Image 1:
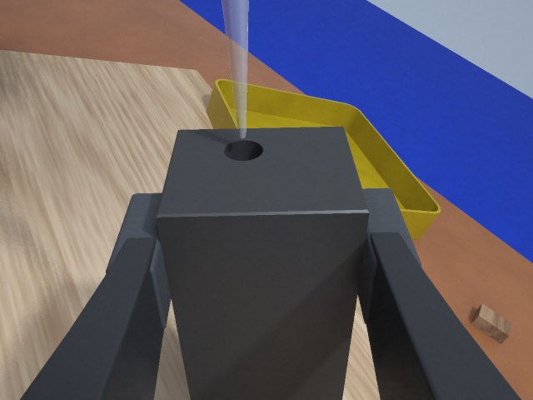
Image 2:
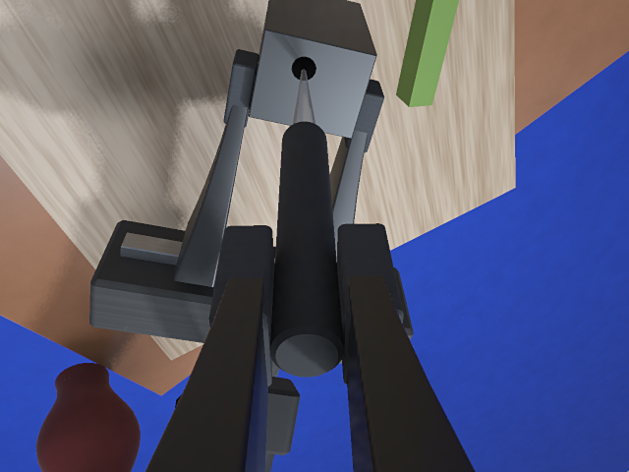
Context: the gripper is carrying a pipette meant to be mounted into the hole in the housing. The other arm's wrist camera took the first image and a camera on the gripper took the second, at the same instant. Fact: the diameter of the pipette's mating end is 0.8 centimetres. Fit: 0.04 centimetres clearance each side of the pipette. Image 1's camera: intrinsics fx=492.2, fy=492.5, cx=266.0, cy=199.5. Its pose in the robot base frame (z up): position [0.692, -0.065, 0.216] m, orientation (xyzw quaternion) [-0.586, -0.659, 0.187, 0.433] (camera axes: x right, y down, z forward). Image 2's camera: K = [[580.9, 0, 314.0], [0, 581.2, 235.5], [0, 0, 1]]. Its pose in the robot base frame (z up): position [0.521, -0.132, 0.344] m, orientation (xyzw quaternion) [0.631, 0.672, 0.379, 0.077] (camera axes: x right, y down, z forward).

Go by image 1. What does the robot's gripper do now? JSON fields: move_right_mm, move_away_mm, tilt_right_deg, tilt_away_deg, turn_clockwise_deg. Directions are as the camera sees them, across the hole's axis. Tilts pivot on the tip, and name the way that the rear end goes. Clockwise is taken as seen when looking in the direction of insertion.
{"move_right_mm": 0.2, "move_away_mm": -0.2, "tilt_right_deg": 0, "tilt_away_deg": 0, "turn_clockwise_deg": 0}
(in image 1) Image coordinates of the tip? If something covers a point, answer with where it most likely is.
(242, 136)
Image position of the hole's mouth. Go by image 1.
(243, 150)
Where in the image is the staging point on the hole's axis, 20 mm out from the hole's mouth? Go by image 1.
(239, 65)
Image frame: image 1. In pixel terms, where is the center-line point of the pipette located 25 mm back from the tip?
(236, 22)
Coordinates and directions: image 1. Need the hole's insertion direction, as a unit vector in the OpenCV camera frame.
[0.01, 0.80, 0.60]
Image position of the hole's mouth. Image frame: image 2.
(303, 68)
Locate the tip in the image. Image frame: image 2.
(303, 71)
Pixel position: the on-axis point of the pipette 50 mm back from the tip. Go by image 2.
(304, 134)
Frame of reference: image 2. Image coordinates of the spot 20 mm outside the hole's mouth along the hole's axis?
(304, 90)
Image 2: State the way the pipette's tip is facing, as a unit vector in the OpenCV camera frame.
[-0.02, -0.59, 0.81]
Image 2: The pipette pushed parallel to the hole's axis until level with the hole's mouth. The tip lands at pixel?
(303, 68)
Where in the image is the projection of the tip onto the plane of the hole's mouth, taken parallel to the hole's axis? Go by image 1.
(242, 149)
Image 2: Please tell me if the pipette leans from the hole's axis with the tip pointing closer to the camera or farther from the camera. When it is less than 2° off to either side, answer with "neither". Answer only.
neither
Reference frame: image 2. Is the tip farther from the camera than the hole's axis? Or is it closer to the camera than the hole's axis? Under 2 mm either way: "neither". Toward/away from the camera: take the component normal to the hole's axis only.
neither
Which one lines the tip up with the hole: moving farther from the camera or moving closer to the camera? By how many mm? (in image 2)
Farther, 0.2 mm
